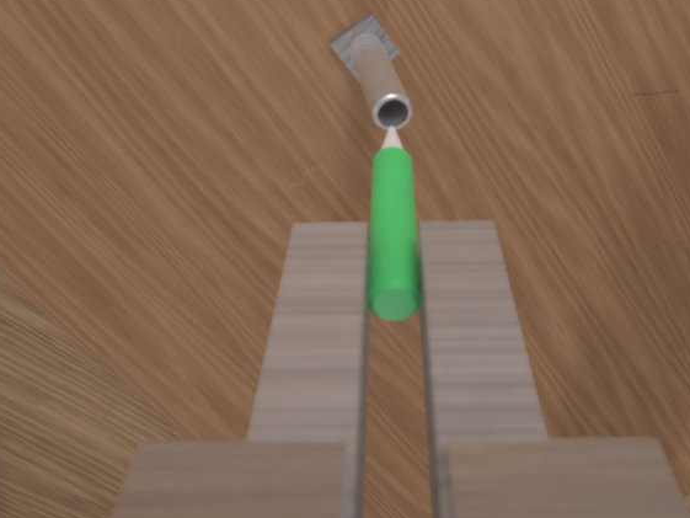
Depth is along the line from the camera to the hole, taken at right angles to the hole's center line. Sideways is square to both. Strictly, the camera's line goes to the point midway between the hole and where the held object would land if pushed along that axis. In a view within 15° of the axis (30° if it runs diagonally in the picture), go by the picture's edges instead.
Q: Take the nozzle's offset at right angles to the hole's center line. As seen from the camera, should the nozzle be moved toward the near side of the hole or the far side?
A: near
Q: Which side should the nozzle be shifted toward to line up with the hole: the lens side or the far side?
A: the lens side
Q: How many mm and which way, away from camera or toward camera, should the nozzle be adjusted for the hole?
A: 1.6 mm toward the camera.
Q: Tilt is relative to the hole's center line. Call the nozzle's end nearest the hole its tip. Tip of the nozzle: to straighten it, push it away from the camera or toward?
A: Toward
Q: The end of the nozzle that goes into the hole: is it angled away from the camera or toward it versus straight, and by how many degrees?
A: Away from the camera, 5°
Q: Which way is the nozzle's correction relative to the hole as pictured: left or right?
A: Right
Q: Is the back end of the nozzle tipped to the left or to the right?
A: left
